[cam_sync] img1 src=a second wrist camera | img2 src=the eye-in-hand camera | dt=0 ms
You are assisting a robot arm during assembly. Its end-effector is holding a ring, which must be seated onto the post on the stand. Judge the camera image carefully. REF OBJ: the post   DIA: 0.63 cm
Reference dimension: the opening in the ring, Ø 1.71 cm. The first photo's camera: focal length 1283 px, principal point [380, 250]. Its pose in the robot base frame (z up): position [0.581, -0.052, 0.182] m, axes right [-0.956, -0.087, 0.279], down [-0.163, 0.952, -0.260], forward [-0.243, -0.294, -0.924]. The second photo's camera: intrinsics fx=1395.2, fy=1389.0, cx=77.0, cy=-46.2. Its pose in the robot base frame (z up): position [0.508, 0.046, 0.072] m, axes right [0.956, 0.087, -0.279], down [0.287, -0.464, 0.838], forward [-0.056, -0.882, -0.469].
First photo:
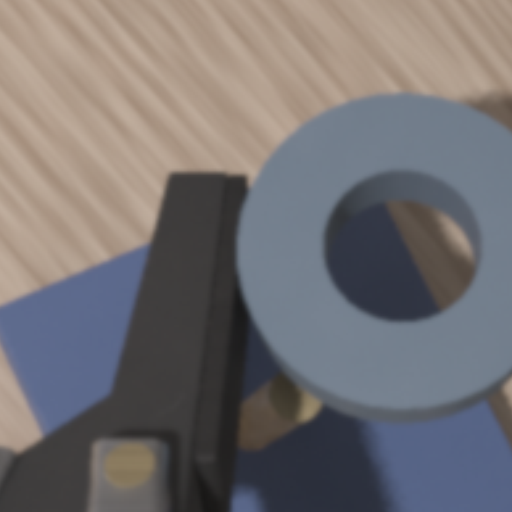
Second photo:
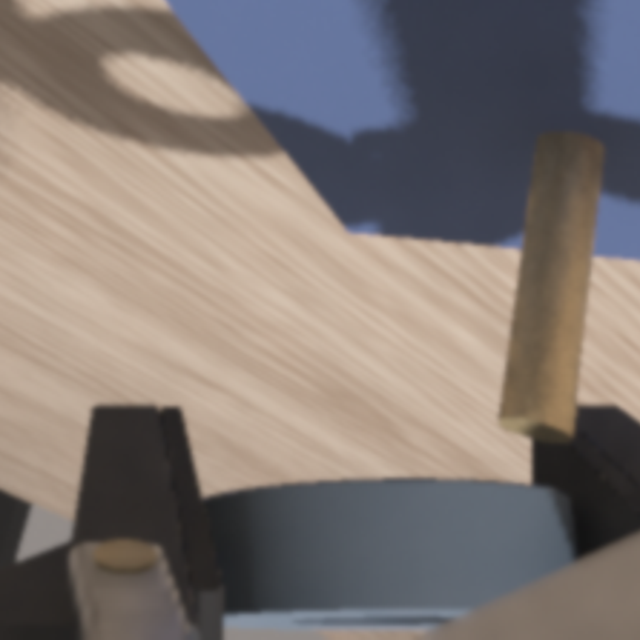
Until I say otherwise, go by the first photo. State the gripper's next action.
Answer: Tilt the ring's tail end 16° right, pivoting on its leading end. Shift the ring 10 mm left and 14 mm toward the bottom of the picture. Then guide it straight on.
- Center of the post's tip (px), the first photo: [295, 394]
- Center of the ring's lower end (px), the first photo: [400, 270]
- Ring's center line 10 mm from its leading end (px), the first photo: [402, 245]
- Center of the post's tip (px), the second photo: [534, 430]
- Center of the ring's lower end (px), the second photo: [373, 503]
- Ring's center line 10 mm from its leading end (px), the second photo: [384, 619]
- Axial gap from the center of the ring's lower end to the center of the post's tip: 7 mm
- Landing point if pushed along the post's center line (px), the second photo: [387, 425]
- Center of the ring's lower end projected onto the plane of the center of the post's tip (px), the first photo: [382, 285]

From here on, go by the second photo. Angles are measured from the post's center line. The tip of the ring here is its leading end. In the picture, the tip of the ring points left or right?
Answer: left
